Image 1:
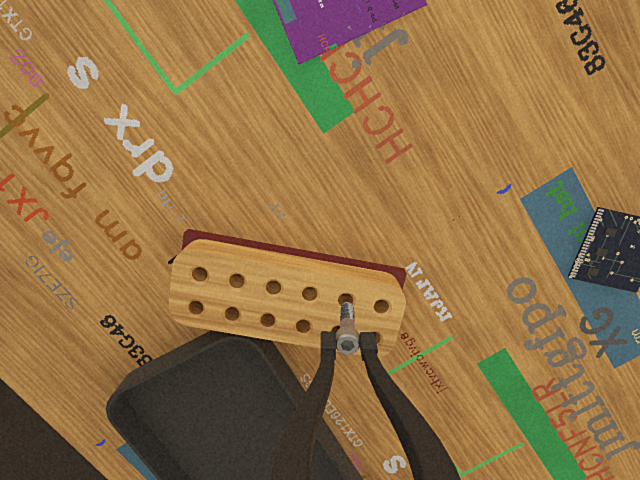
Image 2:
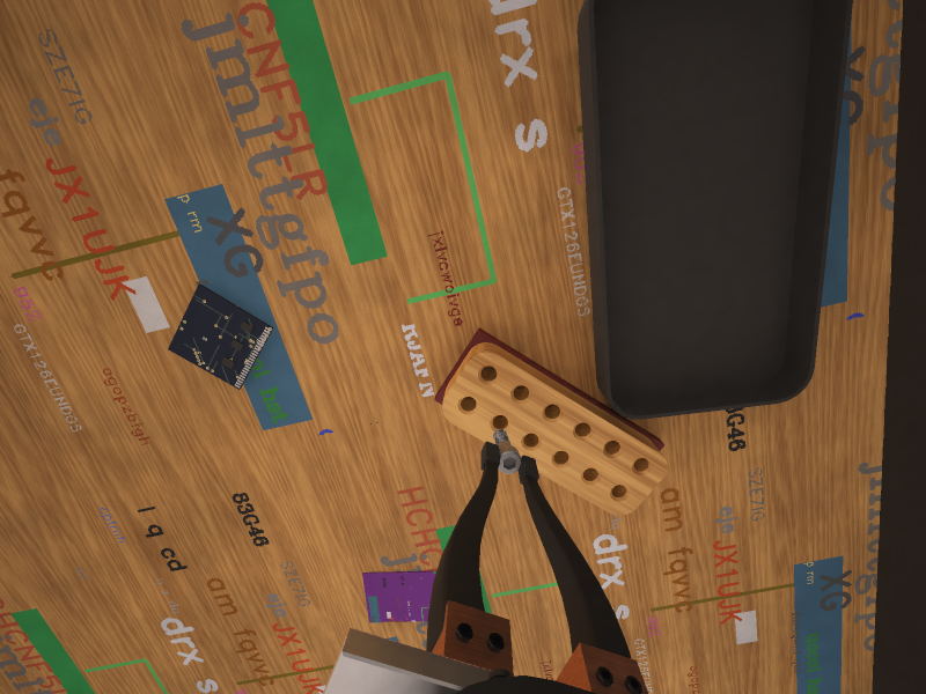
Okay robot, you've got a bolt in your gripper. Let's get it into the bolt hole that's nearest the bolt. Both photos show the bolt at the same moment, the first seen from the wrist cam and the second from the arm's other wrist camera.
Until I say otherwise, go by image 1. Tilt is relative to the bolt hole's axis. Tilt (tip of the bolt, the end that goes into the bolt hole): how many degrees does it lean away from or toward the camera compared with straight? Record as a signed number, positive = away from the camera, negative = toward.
-5.6°

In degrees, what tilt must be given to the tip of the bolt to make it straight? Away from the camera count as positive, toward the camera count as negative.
+5.6°

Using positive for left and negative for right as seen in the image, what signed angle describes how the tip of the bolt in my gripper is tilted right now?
-4.0°

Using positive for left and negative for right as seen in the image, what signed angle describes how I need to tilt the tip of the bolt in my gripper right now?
4.0°

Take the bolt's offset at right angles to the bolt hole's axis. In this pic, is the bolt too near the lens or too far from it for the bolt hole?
Too near
